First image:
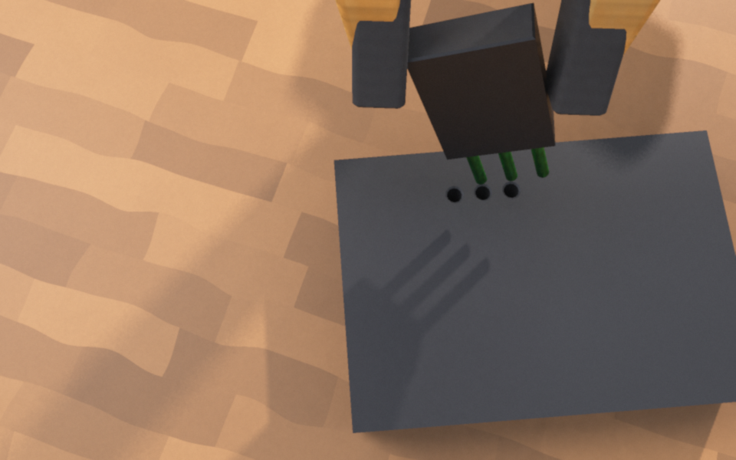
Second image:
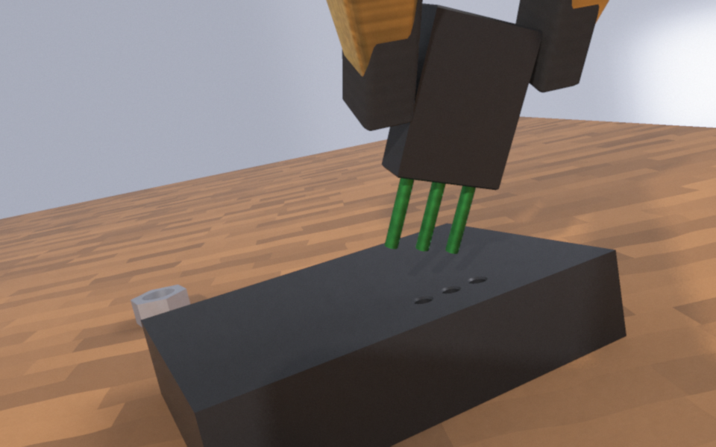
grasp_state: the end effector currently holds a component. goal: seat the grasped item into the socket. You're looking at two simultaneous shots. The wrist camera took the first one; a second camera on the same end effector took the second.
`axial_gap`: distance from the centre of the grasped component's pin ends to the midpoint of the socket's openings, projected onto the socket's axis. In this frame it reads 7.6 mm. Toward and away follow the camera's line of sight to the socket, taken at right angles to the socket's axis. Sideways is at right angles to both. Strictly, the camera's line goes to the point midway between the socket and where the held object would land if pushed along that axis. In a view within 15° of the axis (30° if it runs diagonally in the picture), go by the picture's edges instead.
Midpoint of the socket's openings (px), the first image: [482, 192]
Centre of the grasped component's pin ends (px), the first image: [511, 176]
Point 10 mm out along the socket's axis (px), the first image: [492, 173]
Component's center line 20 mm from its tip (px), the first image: [488, 100]
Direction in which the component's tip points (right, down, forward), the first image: [0.34, 0.47, 0.81]
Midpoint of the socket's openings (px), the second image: [450, 289]
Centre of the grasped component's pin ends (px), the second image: [422, 248]
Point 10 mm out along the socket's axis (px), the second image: [439, 227]
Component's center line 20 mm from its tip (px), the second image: [455, 116]
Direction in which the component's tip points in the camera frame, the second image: [-0.21, 0.93, 0.29]
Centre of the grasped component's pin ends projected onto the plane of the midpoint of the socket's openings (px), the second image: [431, 297]
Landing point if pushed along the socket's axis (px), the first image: [503, 190]
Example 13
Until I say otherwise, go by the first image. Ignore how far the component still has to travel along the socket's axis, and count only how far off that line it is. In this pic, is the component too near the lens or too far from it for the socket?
Too far
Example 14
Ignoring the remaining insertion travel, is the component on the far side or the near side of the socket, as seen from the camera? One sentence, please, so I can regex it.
It is on the far side.
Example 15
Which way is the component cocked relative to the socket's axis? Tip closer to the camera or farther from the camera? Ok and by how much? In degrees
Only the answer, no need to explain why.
3.4 degrees closer
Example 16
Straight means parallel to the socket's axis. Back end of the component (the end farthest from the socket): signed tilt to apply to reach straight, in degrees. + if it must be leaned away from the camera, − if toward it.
-3.4°
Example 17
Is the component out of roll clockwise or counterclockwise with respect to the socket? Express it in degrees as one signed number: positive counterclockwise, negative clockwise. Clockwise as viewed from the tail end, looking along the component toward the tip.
-7.2
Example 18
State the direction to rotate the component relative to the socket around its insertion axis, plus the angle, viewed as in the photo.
counterclockwise, 7.2°
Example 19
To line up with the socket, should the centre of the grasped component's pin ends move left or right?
Left
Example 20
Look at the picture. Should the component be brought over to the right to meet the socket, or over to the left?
left
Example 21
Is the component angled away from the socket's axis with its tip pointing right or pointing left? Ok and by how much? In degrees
23.7 degrees right
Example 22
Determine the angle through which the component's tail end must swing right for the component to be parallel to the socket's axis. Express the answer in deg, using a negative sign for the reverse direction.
23.7
